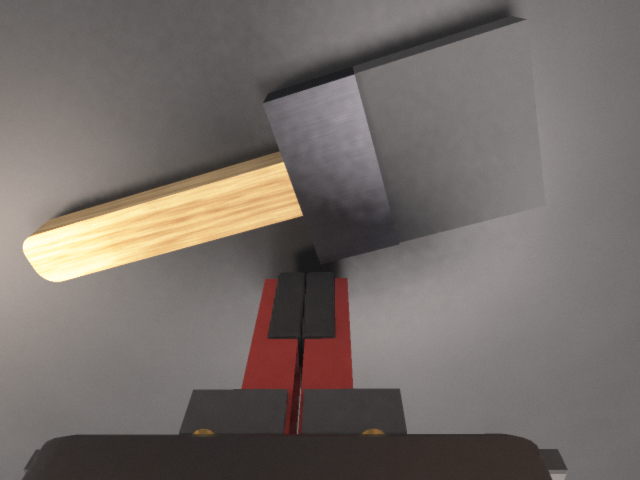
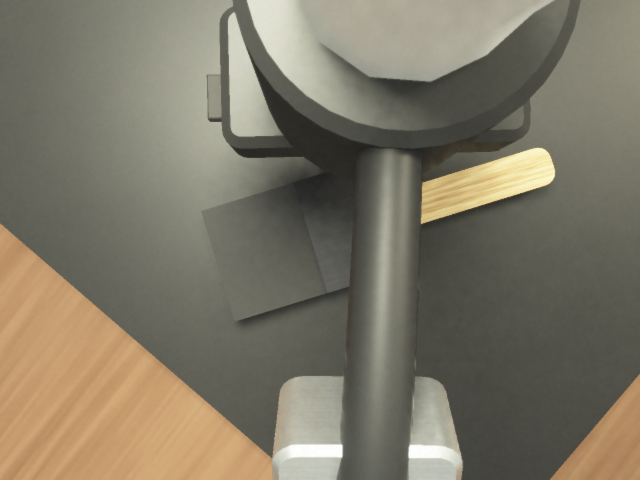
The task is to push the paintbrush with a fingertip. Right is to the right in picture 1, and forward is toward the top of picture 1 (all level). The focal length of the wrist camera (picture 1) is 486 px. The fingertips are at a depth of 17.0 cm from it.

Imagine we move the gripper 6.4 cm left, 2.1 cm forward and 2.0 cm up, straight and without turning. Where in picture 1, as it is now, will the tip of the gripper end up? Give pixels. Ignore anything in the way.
(86, 276)

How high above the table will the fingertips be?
2.7 cm

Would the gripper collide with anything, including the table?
No

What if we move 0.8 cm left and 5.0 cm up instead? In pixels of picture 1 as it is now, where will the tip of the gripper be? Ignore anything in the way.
(269, 409)
